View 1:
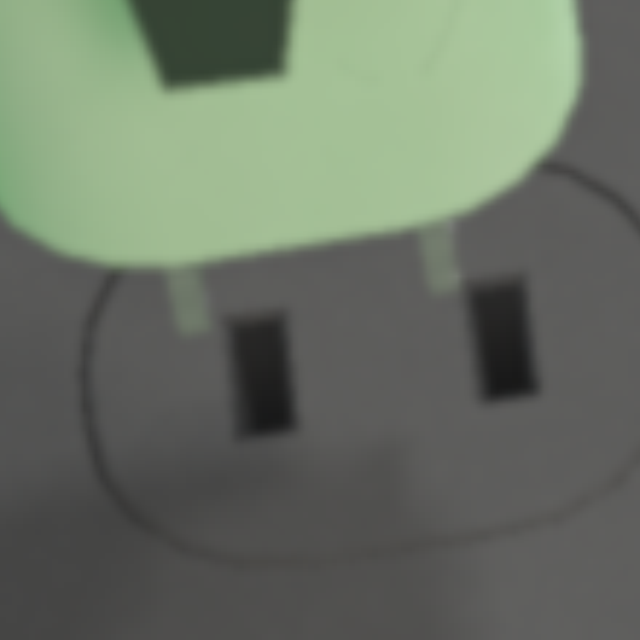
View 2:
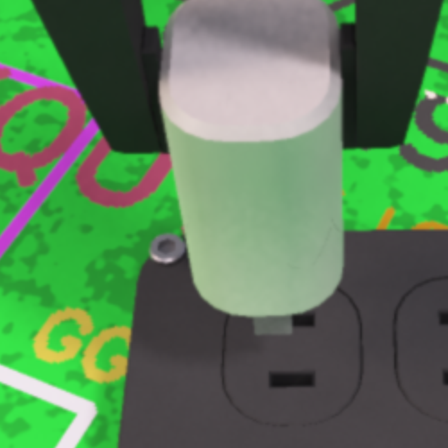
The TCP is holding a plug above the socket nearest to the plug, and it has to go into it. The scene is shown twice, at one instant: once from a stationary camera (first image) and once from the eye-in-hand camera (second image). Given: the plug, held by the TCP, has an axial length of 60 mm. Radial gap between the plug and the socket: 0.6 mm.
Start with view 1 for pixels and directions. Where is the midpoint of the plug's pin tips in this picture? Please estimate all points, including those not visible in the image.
(314, 267)

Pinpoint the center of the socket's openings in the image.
(381, 355)

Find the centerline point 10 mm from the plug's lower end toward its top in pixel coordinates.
(289, 149)

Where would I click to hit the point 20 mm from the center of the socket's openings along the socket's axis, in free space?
(334, 125)

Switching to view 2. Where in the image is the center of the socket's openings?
(292, 348)

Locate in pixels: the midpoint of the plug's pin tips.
(274, 300)

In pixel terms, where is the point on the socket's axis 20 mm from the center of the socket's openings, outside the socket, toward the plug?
(287, 285)

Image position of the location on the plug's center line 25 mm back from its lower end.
(265, 211)

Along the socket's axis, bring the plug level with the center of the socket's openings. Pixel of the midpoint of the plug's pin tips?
(277, 338)

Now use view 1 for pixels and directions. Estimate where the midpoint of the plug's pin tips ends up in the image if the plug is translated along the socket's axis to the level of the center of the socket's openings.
(343, 404)

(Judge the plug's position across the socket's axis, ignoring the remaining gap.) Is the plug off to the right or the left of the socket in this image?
The left

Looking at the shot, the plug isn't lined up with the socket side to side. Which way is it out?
Left

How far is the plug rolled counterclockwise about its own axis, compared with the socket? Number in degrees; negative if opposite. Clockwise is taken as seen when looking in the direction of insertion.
1.1

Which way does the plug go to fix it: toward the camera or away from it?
Away from the camera, 2.6 mm.

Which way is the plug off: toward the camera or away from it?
Toward the camera, 2.6 mm.
